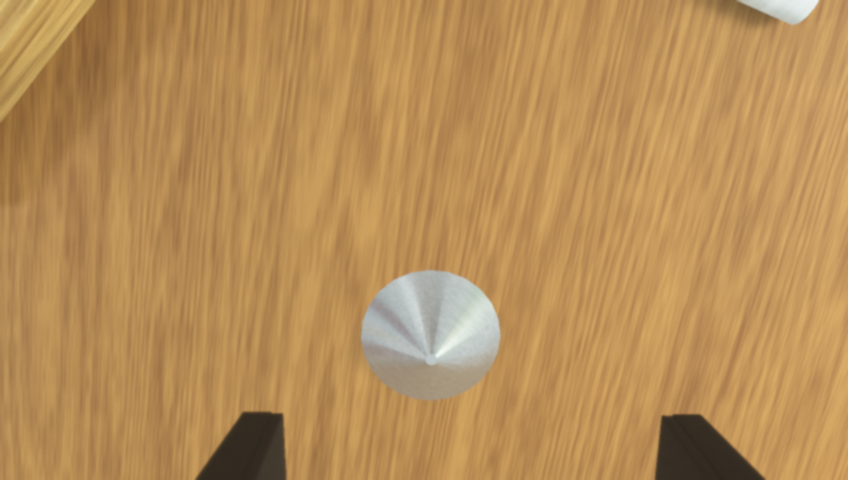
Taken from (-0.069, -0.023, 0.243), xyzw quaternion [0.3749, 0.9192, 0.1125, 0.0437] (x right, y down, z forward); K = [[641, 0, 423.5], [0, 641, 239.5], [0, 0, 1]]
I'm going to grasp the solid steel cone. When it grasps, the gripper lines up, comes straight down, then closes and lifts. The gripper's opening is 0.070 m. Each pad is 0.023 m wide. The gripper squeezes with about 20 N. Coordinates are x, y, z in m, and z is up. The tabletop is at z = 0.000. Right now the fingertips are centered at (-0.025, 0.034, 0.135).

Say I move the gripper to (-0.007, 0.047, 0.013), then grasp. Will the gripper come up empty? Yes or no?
Yes

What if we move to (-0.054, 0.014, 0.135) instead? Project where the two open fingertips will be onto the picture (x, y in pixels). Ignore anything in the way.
(313, 296) and (707, 298)

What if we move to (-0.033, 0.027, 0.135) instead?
(286, 414) and (662, 417)
